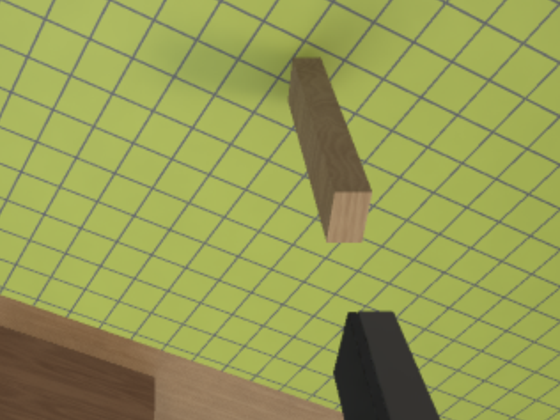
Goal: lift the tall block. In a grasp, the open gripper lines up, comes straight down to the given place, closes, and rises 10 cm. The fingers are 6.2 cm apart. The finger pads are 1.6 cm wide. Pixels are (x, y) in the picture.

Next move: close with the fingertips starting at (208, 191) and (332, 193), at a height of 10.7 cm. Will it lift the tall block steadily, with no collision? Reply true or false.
false
